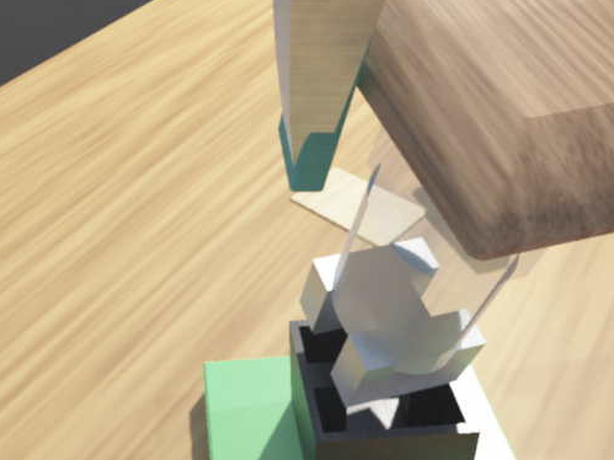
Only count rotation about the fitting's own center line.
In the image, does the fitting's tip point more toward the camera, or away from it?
away

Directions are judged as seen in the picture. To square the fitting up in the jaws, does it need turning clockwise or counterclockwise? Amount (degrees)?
clockwise, 13°
